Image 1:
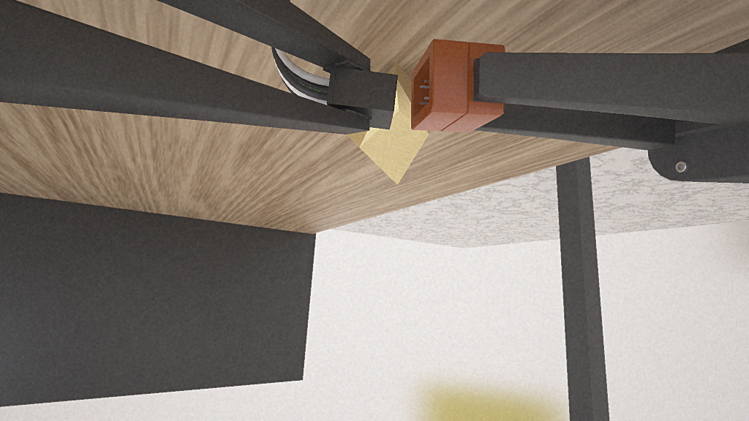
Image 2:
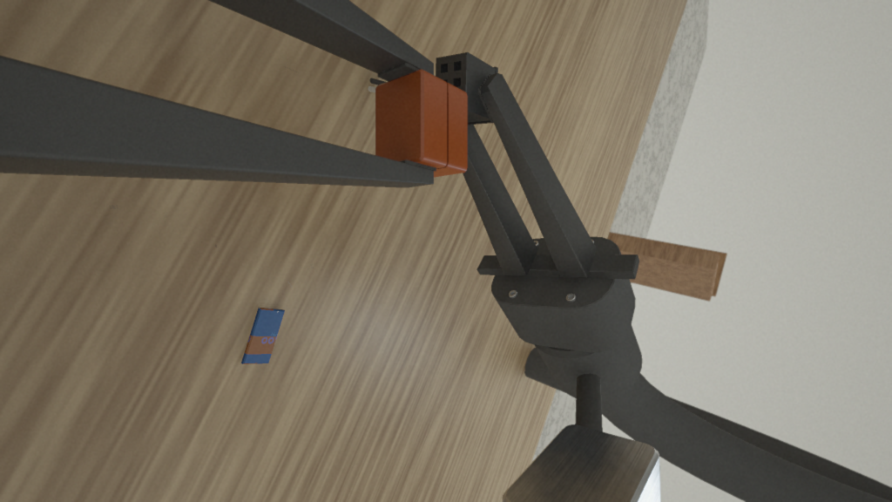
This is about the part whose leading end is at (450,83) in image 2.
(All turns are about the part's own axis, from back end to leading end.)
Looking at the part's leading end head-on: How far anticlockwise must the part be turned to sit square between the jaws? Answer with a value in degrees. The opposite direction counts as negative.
6
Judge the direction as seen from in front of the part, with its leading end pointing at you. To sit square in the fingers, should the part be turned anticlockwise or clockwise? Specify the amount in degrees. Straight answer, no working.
anticlockwise, 6°
